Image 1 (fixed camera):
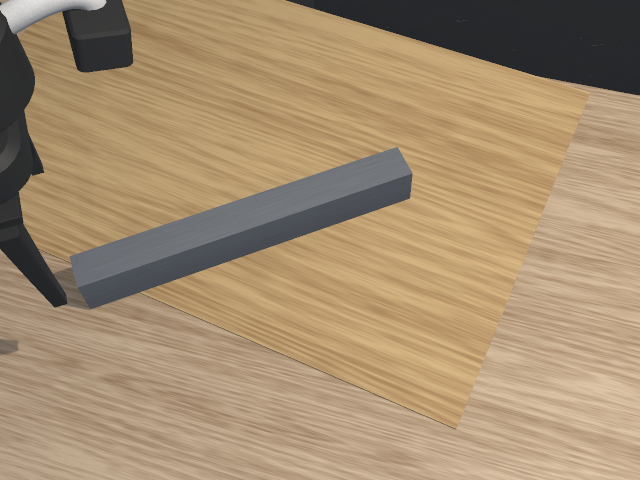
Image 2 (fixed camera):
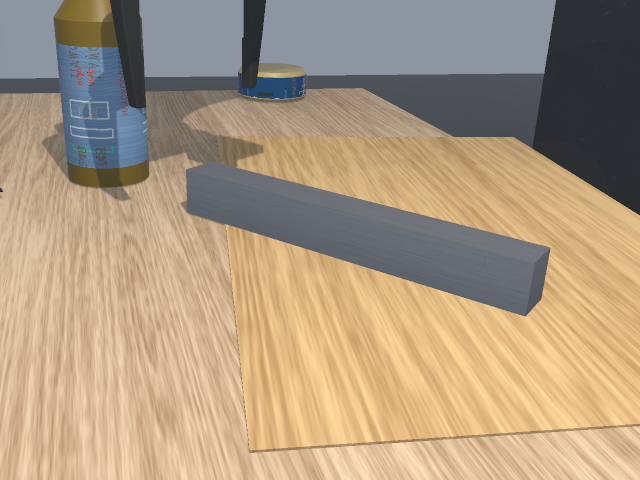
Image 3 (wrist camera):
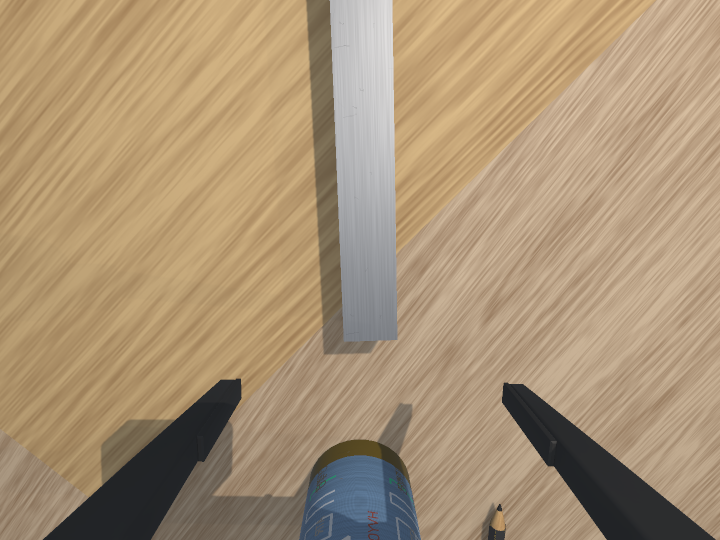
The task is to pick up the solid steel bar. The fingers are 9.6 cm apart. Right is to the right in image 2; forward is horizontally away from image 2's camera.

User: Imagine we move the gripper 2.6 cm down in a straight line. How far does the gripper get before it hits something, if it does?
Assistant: All the way
